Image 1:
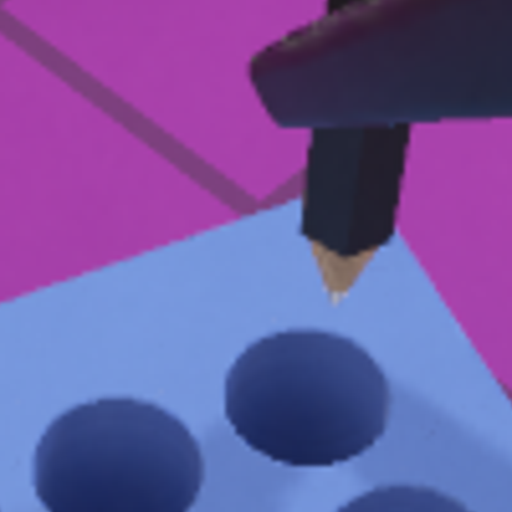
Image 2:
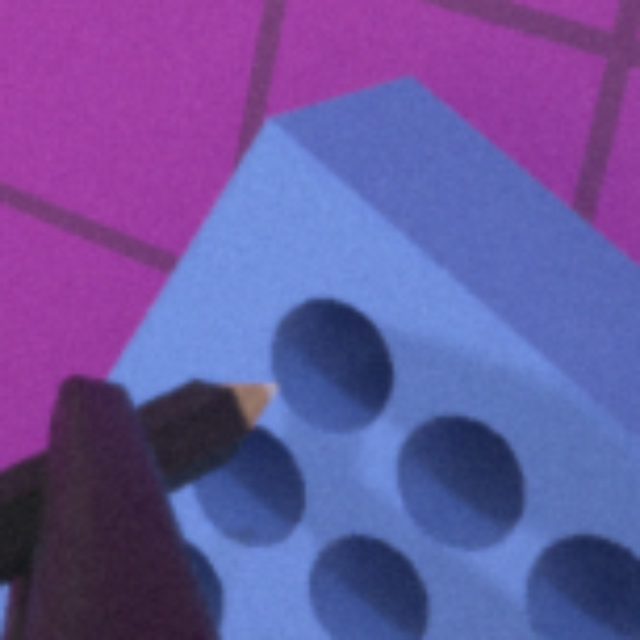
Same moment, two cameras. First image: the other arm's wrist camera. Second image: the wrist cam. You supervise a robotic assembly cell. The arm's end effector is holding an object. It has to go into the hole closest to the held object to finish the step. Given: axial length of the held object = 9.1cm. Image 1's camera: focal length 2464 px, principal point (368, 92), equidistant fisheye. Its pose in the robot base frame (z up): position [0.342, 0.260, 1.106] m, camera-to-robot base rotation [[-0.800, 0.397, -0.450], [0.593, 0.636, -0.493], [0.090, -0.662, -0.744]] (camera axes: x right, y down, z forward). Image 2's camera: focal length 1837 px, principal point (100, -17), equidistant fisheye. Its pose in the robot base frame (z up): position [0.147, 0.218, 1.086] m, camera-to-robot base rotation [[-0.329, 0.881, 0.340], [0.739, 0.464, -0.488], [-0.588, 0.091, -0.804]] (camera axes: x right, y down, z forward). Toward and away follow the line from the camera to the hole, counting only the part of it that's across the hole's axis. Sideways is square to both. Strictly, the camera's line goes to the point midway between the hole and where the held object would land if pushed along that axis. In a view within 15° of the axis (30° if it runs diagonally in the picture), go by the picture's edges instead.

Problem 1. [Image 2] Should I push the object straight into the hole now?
Yes. It's lined up and straight, so slide it straight in.
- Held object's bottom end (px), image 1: (335, 301)
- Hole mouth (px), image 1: (307, 395)
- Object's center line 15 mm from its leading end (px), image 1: (349, 202)
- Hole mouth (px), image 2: (329, 367)
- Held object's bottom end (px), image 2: (274, 387)
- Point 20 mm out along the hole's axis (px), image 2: (240, 415)
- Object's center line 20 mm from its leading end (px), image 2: (174, 439)
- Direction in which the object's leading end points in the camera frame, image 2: [0.58, -0.09, 0.81]
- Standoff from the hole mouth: 14 mm
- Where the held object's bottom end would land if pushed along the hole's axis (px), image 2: (336, 354)
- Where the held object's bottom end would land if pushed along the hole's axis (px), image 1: (323, 386)
